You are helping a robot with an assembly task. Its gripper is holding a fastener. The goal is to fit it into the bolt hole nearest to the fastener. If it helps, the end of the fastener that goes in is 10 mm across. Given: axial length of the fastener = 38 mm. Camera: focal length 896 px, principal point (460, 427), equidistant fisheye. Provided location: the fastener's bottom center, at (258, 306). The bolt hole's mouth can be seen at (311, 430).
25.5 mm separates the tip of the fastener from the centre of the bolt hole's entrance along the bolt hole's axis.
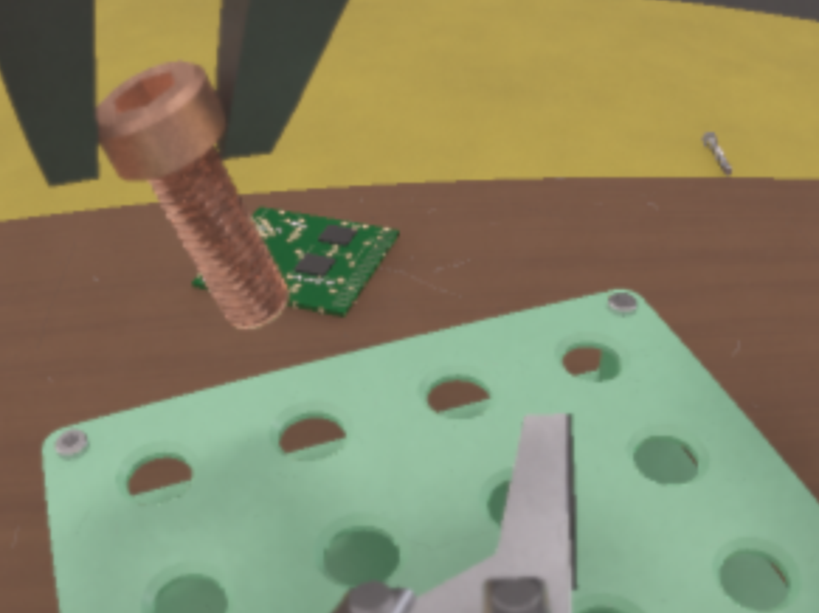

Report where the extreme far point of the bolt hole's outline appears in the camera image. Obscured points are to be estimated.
(307, 406)

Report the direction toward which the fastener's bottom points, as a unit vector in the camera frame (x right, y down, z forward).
[0.23, 0.60, 0.77]

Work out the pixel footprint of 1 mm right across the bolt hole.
6.1

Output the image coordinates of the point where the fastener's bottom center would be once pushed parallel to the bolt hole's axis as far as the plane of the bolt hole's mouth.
(278, 430)

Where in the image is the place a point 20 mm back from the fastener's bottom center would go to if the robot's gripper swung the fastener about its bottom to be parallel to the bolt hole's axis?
(242, 186)

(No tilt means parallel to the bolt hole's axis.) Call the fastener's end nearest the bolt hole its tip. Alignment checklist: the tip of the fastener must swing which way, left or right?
left

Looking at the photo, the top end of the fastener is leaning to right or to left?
left

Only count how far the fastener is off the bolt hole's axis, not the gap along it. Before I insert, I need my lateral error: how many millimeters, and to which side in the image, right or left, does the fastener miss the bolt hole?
5.3 mm, left

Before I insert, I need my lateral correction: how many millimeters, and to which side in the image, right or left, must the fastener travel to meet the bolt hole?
5.3 mm, right

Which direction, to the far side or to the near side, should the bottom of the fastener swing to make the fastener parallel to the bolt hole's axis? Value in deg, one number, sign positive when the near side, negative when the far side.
3

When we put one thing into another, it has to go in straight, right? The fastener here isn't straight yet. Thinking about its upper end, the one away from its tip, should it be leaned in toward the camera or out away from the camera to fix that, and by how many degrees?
Out away from the camera, 3 degrees.
